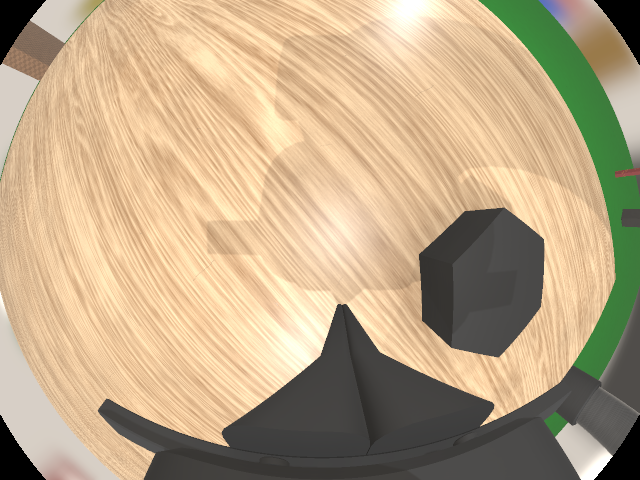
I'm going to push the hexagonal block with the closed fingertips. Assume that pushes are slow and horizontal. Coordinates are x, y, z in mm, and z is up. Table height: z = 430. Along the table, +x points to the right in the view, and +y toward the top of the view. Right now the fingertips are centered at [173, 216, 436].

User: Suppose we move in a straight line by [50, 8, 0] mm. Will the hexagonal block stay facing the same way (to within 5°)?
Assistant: Yes

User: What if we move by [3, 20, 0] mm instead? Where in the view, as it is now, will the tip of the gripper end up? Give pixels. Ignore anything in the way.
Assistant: [350, 265]
